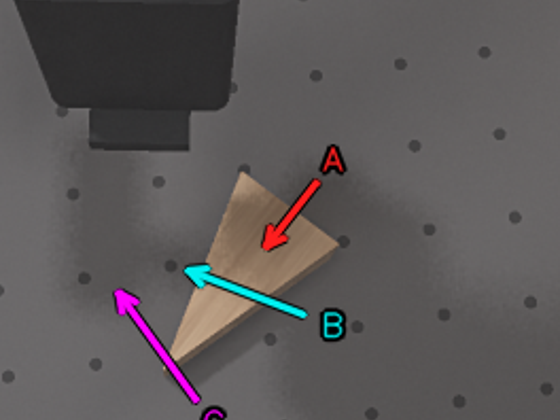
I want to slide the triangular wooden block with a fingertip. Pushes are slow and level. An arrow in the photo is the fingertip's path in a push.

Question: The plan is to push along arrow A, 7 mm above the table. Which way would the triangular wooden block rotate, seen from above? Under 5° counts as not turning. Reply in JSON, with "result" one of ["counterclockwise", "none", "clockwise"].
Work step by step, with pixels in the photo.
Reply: The push goes from (316, 182) to (266, 246).
In the photo, it goes mostly down.
The center of mass is at (246, 268). Projected to the push's height, it's at (245, 272).
The push's line passes through the center of mass.
Pushing down, through the center of mass, slides it with almost no turn.
Answer: {"result": "none"}
